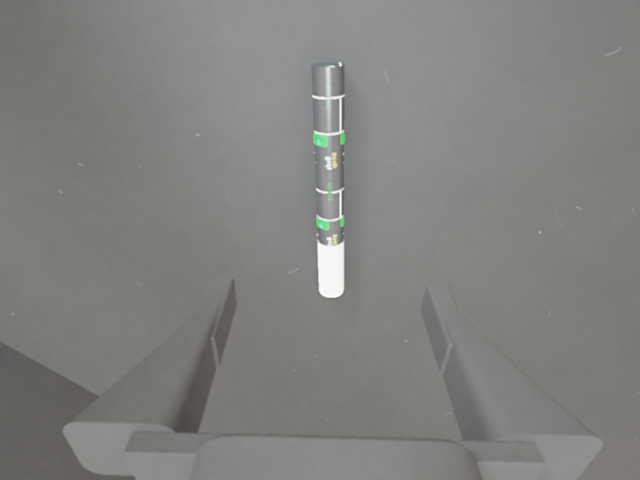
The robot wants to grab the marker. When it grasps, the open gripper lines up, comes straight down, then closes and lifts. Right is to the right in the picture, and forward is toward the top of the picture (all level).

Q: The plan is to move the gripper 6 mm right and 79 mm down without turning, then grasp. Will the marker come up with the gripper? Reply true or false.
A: true

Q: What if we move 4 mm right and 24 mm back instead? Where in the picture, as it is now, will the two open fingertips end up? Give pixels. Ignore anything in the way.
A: [251, 333] and [424, 338]

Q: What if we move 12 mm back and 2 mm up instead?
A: [238, 316] and [419, 321]

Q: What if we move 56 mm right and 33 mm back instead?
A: [364, 348] and [532, 352]

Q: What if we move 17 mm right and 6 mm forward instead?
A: [275, 281] and [466, 287]

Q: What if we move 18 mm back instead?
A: [240, 323] and [417, 328]

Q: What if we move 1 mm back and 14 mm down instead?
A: [242, 273] and [415, 278]

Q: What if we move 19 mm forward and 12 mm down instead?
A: [236, 238] and [422, 244]
